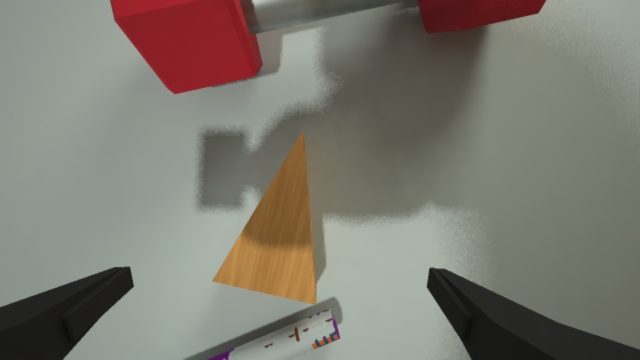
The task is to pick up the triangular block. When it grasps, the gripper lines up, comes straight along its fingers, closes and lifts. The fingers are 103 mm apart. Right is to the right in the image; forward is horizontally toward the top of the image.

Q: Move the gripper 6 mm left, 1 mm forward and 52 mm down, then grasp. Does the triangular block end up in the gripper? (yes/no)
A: yes

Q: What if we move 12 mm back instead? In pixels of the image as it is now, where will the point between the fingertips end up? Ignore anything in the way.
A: (281, 312)

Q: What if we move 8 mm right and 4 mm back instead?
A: (305, 287)

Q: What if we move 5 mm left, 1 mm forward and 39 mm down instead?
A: (283, 244)

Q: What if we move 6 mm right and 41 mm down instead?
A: (305, 246)
